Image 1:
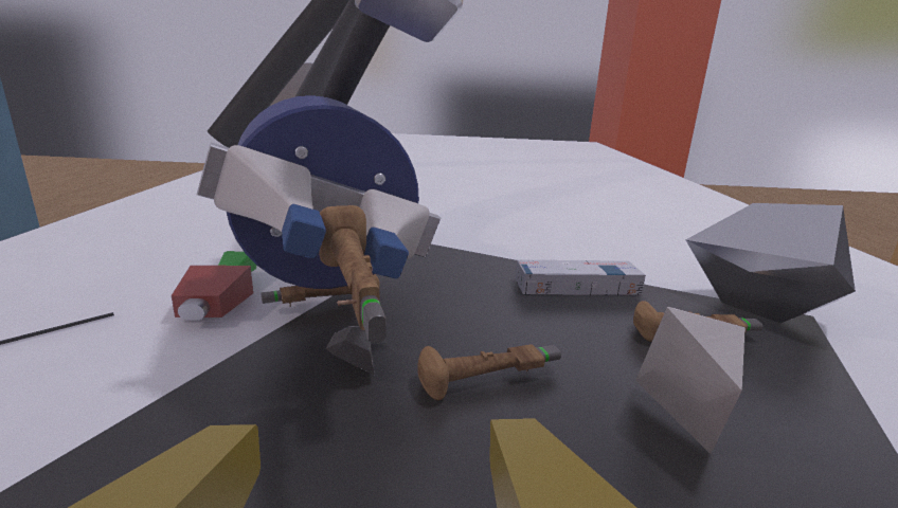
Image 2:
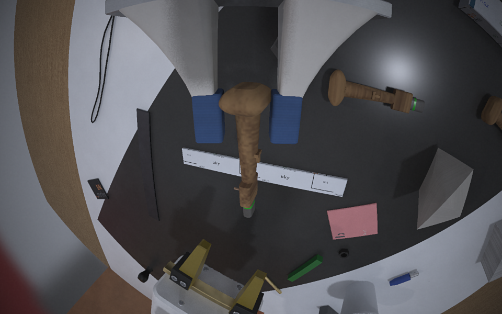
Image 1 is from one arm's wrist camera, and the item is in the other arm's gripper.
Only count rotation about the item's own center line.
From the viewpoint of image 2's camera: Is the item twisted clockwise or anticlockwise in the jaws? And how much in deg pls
20° clockwise
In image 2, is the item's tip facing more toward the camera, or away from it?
Away
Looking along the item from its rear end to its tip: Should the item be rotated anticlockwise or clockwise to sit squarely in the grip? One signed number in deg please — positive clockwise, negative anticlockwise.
-20
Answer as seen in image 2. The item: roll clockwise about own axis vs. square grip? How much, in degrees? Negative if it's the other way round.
+20
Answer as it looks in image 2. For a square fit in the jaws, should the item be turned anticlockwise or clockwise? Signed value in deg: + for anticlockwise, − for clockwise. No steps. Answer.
+20
